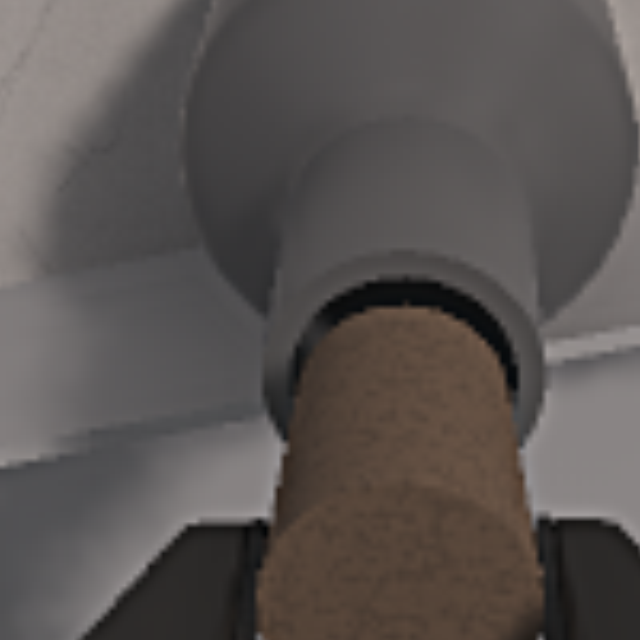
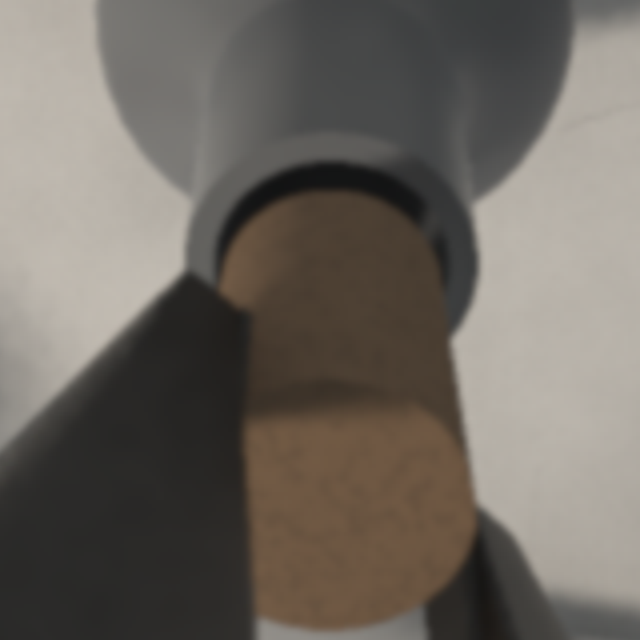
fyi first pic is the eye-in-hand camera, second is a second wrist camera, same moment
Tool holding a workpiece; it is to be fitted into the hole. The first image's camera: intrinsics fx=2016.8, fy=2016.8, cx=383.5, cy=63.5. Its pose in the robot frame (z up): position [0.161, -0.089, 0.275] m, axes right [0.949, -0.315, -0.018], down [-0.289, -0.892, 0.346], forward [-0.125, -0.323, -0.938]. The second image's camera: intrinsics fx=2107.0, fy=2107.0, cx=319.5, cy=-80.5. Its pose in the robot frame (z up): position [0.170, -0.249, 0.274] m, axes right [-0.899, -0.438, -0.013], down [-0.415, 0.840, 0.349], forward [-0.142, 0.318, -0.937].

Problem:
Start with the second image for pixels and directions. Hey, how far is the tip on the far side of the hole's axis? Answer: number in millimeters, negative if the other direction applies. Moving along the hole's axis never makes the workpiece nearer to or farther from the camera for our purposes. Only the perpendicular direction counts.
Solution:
0.1

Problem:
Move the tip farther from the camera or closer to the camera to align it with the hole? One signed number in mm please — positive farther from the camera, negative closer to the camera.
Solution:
-0.1

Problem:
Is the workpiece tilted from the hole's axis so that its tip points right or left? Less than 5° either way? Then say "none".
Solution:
none
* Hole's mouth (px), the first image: (403, 379)
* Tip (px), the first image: (402, 399)
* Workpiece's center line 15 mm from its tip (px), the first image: (401, 496)
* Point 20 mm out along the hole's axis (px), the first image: (401, 507)
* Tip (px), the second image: (331, 288)
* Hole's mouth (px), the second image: (331, 266)
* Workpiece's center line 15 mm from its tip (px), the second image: (329, 391)
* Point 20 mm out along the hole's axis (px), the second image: (329, 402)
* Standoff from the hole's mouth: 3.5 mm
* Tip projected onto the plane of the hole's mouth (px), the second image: (331, 267)
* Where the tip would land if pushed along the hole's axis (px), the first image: (403, 379)
